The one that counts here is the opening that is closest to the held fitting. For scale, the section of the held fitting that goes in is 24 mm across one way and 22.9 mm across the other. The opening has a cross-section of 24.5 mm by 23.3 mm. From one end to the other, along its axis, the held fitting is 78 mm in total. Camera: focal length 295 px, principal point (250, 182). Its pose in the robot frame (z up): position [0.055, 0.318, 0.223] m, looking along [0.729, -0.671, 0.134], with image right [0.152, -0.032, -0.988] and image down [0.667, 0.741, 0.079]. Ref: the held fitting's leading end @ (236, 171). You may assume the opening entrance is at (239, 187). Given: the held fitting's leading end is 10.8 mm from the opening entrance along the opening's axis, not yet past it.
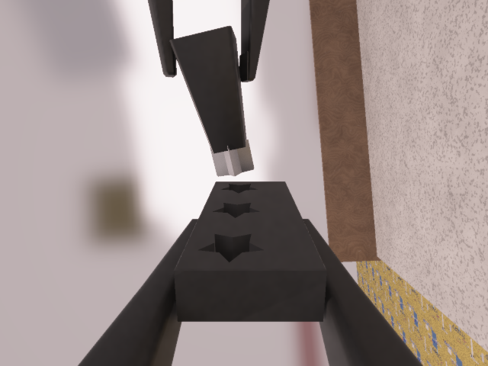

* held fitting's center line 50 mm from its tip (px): (217, 91)
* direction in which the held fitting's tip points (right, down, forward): [0.21, 0.94, 0.27]
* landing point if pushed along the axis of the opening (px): (236, 188)
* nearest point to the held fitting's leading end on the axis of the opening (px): (239, 171)
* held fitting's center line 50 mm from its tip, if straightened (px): (235, 89)
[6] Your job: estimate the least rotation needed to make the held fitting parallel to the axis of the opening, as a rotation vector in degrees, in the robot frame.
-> [6, -10, 3]
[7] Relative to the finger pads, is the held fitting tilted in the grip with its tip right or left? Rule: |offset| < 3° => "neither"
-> right
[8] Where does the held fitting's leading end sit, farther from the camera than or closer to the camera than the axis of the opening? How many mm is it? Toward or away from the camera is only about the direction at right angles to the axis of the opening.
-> Unclear from this view: probably between 6.0 mm closer and 5.0 mm farther. A closer look or another angle would help.
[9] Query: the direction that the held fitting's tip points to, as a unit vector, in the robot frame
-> [0.85, 0.51, -0.09]
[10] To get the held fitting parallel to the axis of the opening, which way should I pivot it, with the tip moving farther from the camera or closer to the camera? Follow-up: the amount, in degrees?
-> closer, 0.9°
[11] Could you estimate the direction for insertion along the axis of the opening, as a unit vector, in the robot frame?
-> [0.83, 0.55, 0.11]
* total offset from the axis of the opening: 2.1 mm
